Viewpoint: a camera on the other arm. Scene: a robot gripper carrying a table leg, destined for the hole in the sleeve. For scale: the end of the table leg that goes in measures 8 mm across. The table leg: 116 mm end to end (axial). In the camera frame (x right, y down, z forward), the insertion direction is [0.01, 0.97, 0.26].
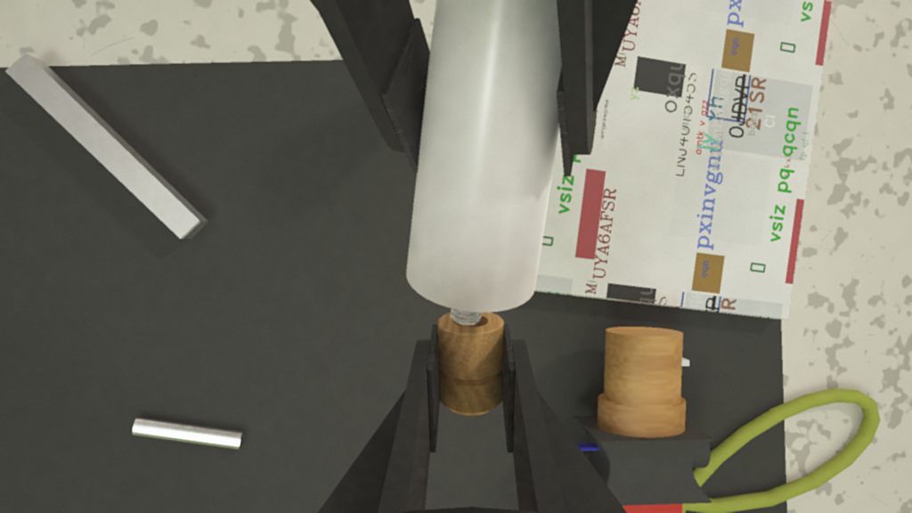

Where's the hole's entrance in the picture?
(470, 320)

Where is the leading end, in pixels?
(465, 317)

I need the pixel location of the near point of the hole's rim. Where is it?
(470, 327)

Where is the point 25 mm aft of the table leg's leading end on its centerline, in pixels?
(477, 227)

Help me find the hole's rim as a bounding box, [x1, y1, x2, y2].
[453, 314, 488, 327]

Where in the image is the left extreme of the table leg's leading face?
(450, 315)

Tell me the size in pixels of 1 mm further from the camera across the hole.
1.4

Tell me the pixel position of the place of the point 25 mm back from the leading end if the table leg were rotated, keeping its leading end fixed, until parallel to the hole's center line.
(464, 220)

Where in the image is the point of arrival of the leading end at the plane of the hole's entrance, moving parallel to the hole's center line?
(465, 327)

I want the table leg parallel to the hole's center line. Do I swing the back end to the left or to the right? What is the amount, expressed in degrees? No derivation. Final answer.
left, 7°

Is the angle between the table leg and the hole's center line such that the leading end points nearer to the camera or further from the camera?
further

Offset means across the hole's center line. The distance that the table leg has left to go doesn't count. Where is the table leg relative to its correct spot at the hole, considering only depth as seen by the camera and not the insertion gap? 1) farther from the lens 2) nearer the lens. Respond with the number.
2

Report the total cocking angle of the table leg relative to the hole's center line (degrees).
13°
